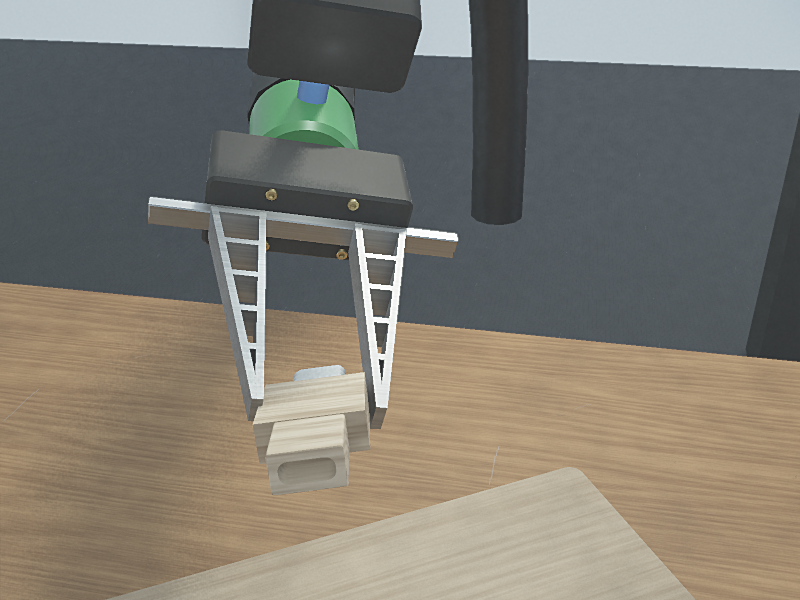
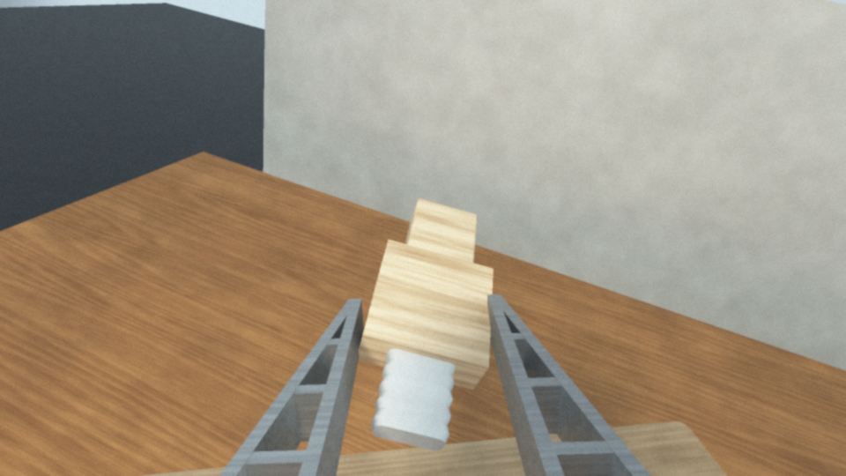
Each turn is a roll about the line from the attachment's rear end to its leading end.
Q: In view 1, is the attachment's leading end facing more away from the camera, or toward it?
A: toward

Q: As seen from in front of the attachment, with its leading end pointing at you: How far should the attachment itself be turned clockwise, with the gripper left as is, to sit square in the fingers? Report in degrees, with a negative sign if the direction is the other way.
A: 16

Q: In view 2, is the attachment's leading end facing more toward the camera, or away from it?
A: away
